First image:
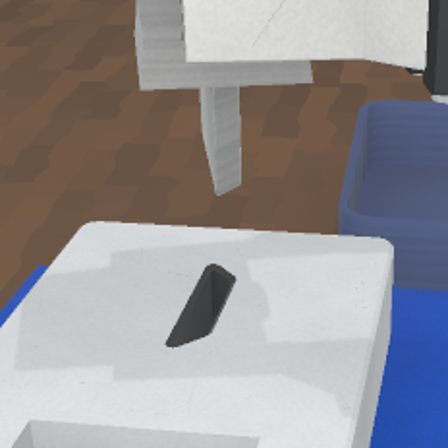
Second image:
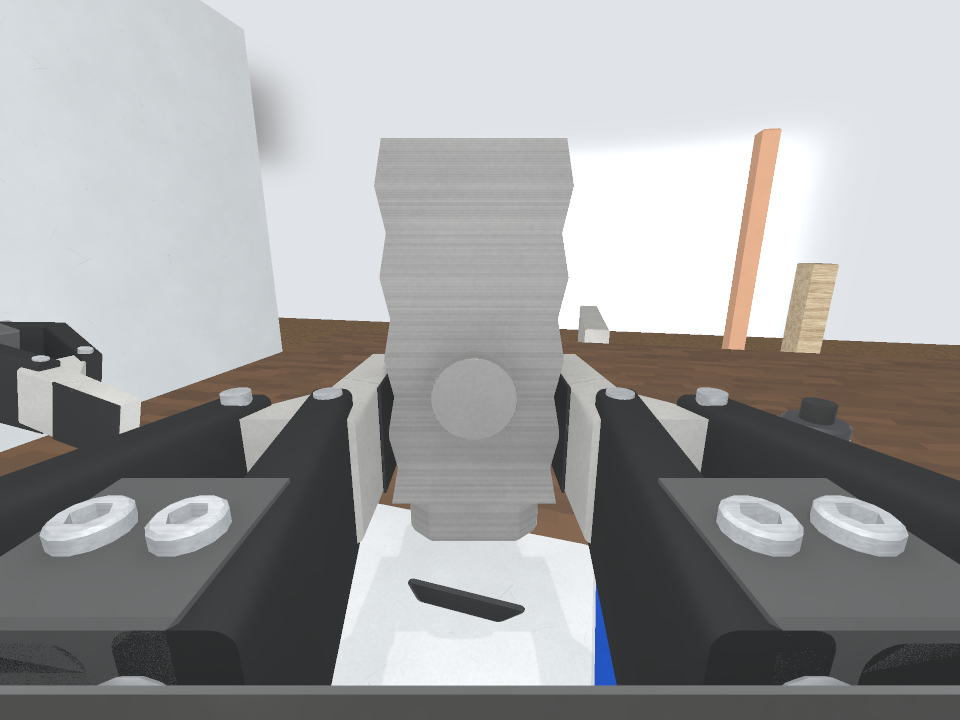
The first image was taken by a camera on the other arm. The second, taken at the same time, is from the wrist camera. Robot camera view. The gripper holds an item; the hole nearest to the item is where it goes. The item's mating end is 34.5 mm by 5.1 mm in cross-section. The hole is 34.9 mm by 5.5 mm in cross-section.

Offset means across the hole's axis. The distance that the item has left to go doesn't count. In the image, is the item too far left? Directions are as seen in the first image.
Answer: No

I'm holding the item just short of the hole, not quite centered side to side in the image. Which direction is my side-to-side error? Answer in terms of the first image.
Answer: Rightward.

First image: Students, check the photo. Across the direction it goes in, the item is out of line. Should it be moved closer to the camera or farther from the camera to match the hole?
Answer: Closer

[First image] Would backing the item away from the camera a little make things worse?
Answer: Yes

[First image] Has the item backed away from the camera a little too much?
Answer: Yes

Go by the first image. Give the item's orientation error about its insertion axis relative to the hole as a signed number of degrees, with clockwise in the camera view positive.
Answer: -17°

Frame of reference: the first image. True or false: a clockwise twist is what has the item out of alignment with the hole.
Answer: False
